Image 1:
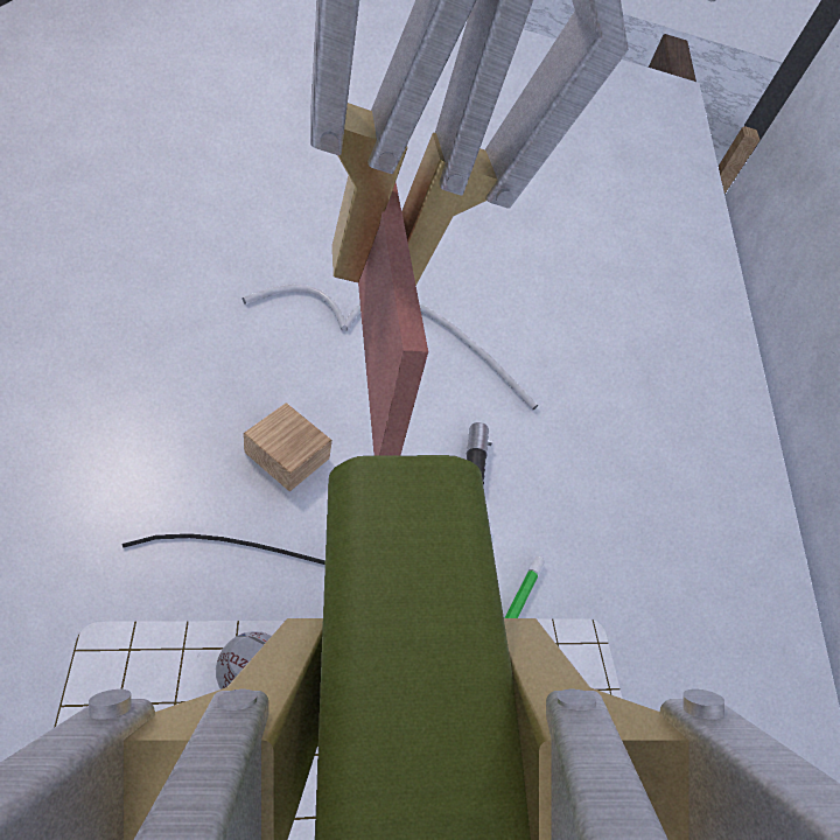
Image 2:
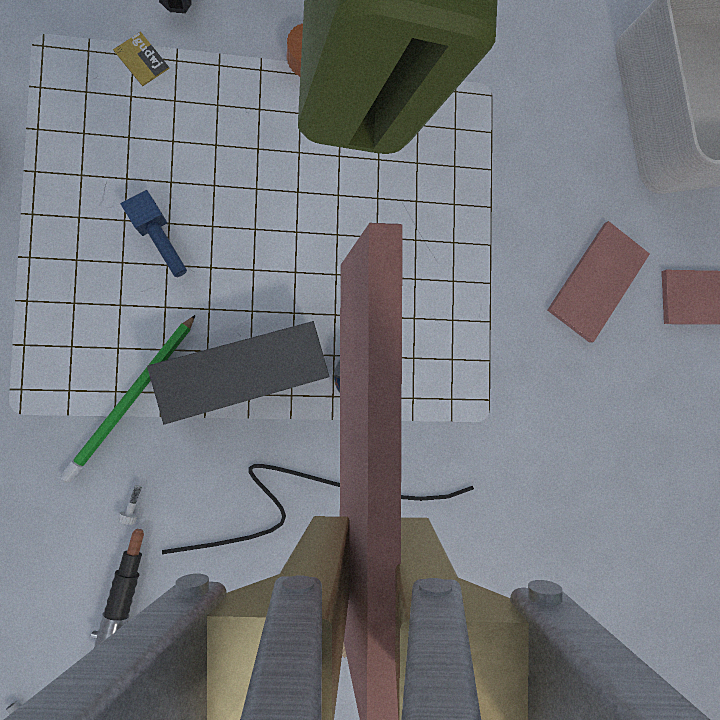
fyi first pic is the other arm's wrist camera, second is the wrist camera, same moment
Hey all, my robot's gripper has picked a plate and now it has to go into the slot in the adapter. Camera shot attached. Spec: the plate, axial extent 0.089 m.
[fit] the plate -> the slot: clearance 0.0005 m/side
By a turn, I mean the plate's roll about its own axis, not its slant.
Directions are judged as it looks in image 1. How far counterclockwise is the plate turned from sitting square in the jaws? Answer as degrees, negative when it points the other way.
10

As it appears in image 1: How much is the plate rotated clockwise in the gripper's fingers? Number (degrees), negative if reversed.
-10
